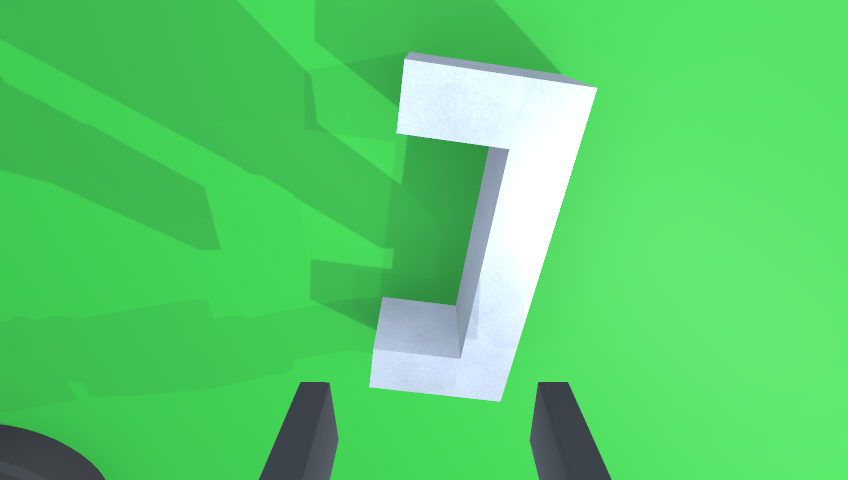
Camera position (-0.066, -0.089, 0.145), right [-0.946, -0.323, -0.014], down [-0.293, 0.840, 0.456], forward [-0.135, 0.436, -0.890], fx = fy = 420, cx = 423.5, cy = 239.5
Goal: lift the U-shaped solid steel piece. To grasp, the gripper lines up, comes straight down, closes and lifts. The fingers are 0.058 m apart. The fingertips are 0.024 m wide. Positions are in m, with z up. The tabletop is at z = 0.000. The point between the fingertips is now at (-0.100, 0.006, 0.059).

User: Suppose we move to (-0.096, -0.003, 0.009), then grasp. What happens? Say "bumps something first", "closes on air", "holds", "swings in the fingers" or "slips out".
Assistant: bumps something first

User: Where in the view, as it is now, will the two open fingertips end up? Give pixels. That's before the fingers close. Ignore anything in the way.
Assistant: (355, 288) and (505, 287)
